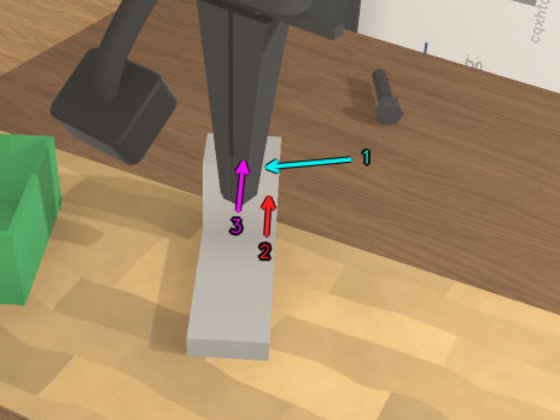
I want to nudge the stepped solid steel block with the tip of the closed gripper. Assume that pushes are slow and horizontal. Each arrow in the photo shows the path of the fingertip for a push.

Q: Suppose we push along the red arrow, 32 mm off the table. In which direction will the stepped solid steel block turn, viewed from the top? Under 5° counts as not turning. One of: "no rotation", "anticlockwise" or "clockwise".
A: anticlockwise
